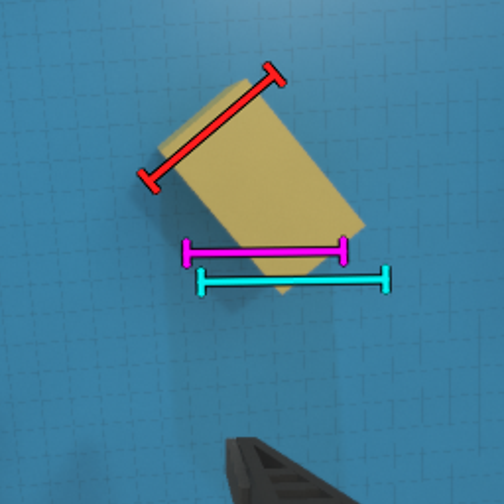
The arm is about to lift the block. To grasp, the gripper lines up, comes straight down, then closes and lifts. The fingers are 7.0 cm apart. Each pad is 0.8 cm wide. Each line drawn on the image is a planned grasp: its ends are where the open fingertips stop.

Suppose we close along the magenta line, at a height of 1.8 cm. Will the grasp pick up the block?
No
